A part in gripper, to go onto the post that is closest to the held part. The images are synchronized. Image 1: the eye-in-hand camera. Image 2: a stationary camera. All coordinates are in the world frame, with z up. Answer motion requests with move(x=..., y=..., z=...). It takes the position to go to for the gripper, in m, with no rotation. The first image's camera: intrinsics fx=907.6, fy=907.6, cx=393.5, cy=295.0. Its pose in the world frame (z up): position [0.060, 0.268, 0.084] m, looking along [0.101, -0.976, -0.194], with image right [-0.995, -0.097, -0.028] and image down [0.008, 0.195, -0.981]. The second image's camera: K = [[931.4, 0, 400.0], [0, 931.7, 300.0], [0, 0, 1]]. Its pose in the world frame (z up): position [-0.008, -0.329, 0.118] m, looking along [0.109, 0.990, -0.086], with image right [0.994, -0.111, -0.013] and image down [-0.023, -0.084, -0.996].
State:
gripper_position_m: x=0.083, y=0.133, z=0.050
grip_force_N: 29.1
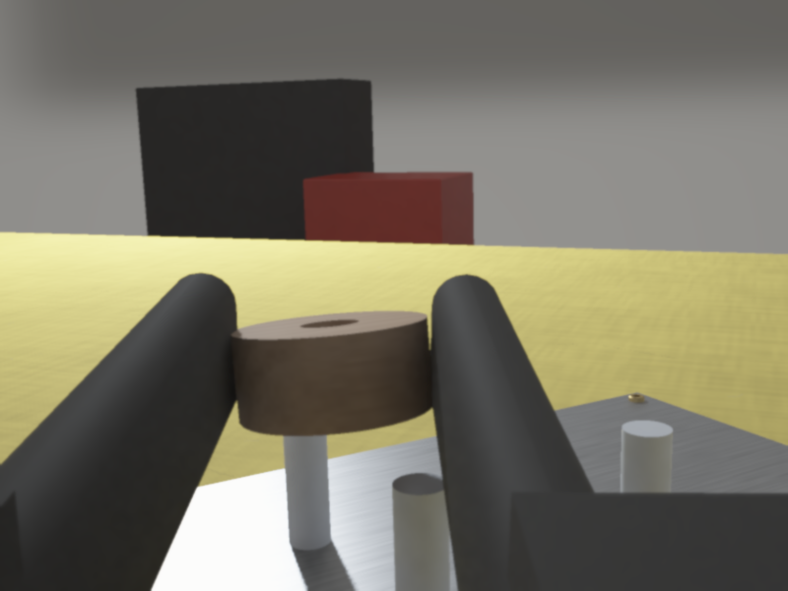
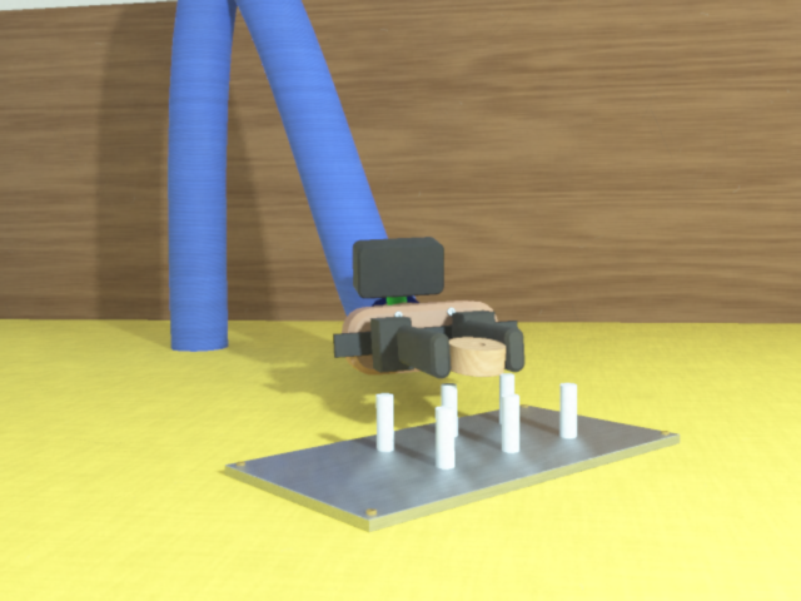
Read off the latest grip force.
29.1 N
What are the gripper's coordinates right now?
x=0.083, y=0.133, z=0.050
